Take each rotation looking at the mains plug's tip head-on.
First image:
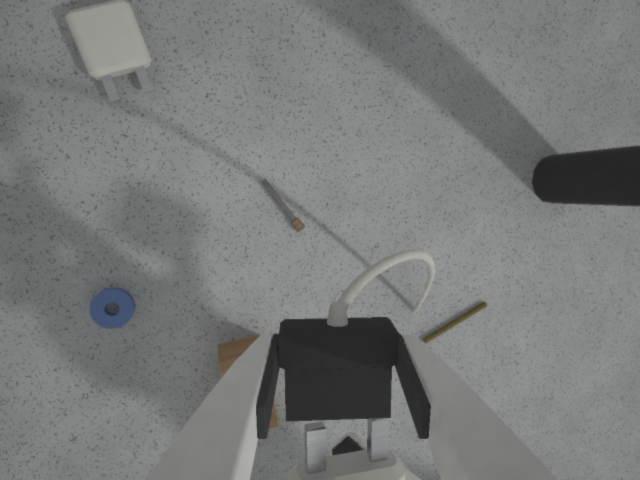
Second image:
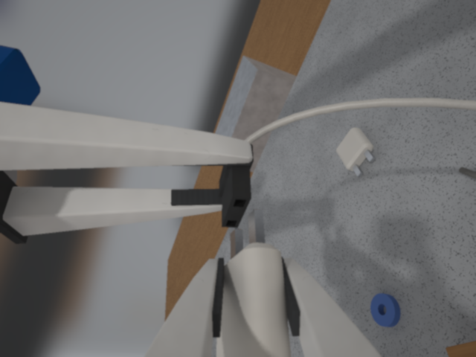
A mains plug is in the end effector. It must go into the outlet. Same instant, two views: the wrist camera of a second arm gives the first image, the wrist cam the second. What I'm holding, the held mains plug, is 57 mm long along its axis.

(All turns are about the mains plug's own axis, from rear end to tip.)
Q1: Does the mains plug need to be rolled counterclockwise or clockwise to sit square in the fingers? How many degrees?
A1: clockwise, 22 deg
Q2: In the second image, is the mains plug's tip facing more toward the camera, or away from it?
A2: away
